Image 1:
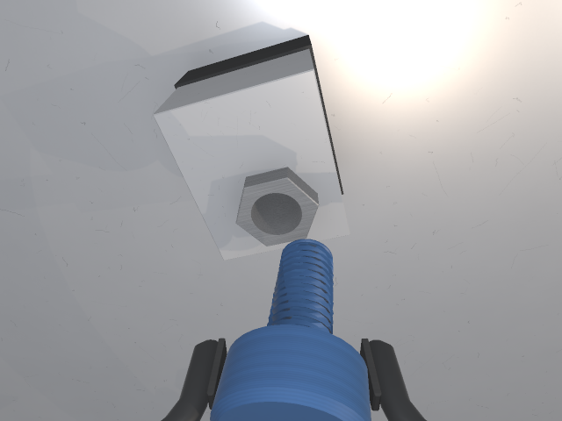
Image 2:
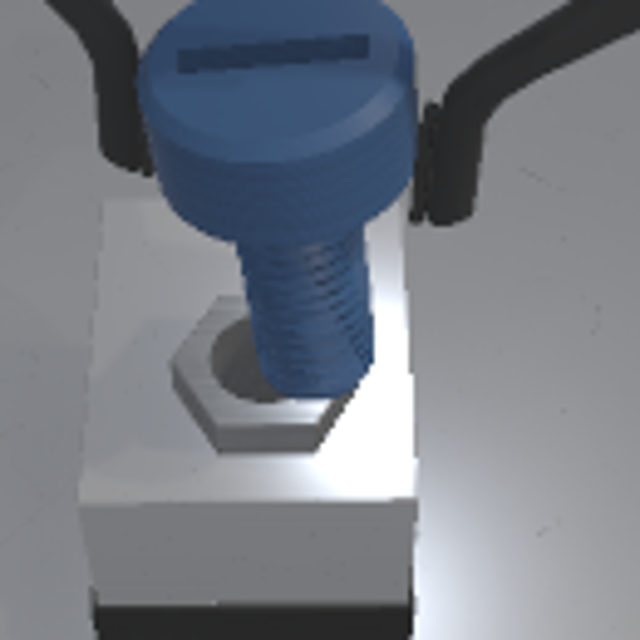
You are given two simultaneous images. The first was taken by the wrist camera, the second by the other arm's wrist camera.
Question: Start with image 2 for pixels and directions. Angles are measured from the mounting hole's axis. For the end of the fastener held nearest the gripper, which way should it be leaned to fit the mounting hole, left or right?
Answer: right
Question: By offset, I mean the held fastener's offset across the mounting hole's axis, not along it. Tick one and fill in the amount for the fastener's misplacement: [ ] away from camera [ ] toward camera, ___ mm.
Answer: Toward camera, 12.1 mm
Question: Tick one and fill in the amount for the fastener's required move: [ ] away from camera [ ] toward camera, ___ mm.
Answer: Away from camera, 12.1 mm
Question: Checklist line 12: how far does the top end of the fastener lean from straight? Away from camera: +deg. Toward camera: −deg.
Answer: 2°
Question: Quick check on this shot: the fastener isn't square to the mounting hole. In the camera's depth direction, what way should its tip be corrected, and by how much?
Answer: Away from the camera, 2°
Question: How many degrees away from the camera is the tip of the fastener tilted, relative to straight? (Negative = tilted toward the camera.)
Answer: -2°
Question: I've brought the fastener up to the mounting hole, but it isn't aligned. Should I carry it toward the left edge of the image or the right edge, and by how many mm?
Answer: The left edge, 8.9 mm
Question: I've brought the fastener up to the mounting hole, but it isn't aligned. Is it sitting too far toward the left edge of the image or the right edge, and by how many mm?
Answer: The right edge, 8.9 mm
